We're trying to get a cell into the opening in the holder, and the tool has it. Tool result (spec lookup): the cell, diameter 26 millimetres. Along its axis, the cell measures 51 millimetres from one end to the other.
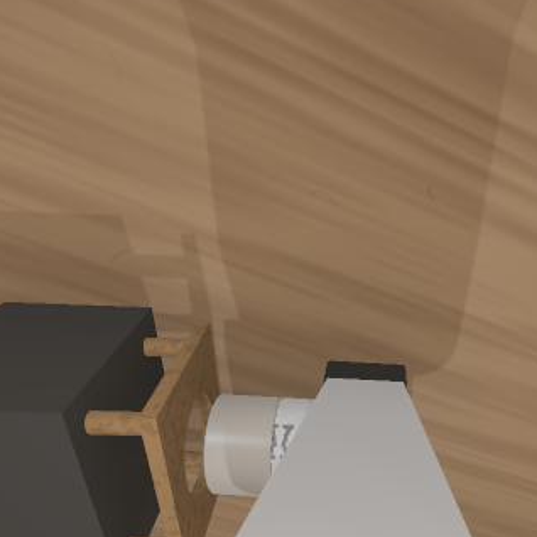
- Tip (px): [219, 443]
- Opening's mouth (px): [201, 445]
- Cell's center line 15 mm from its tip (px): [275, 446]
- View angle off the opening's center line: 74.9°
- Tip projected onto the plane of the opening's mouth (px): [202, 443]
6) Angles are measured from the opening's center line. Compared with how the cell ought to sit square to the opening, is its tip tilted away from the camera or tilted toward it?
Away from the camera
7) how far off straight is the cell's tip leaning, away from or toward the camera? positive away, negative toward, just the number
+3.0°
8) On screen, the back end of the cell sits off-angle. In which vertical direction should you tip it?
Up
